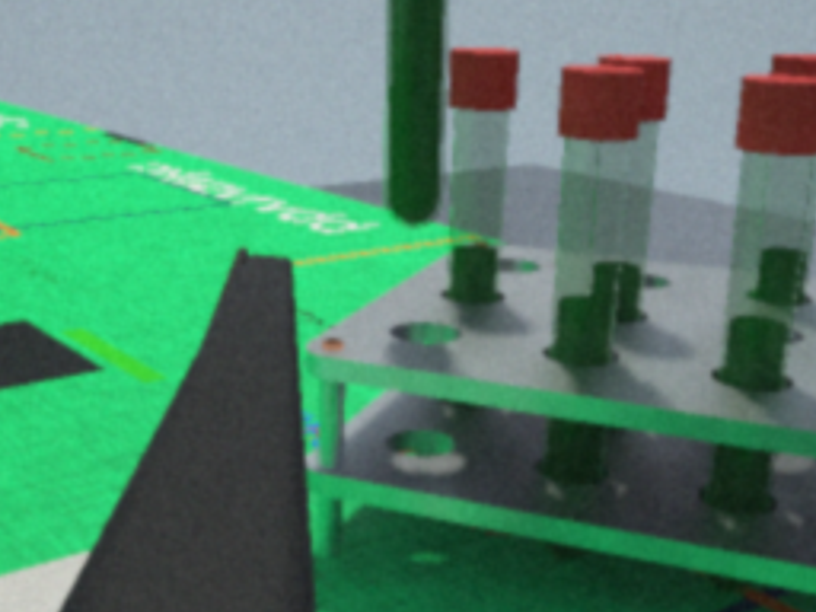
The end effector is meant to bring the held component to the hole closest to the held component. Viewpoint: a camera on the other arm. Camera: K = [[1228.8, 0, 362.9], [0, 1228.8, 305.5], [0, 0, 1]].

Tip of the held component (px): (413, 227)
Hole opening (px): (425, 332)
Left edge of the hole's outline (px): (389, 331)
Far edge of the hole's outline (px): (425, 322)
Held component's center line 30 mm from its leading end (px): (416, 69)
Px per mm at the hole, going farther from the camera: 1.5
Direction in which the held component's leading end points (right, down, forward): [-0.01, 0.96, 0.27]
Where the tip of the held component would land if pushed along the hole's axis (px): (409, 330)
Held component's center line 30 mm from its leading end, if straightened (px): (418, 69)
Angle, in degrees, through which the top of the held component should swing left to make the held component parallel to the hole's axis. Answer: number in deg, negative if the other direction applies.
-1
